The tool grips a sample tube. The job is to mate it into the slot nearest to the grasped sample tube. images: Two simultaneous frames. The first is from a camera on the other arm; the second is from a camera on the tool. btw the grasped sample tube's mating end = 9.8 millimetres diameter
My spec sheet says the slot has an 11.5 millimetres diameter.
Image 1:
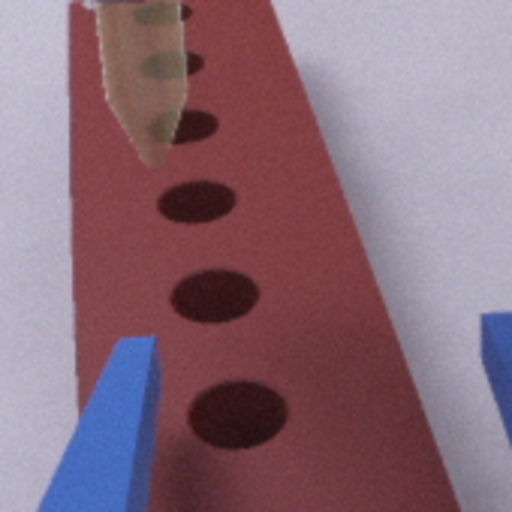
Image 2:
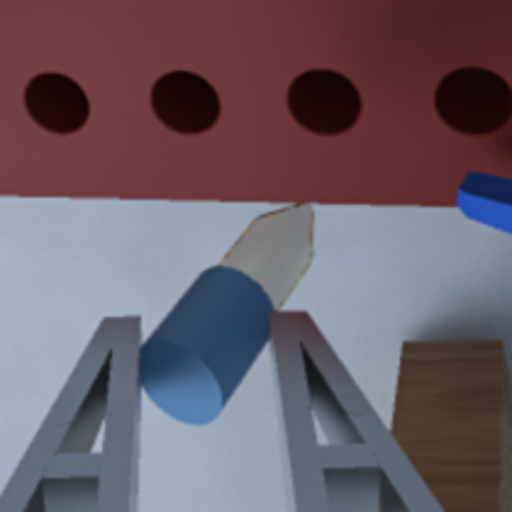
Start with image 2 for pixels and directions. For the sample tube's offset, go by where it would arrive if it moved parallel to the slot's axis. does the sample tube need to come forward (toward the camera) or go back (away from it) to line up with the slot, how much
forward, 5.2 mm
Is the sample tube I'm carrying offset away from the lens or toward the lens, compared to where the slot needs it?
It's offset away from the lens.
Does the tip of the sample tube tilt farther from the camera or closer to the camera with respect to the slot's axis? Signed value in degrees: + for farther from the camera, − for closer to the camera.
-5
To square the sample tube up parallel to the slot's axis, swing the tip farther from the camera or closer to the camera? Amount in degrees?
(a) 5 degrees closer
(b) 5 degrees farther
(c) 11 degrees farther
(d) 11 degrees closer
b
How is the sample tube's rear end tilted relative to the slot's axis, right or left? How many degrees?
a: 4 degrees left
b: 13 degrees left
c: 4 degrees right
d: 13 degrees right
b
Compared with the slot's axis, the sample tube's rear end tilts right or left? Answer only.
left
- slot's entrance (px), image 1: (215, 294)
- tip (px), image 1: (155, 163)
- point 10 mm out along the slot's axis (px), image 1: (208, 231)
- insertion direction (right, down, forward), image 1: [0.01, 0.76, 0.65]
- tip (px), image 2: (306, 209)
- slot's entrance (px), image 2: (324, 102)
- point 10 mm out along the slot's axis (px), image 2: (313, 135)
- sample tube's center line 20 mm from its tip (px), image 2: (242, 295)
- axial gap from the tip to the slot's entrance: 20.8 mm
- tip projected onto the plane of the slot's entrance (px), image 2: (328, 133)
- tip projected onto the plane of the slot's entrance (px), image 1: (173, 300)
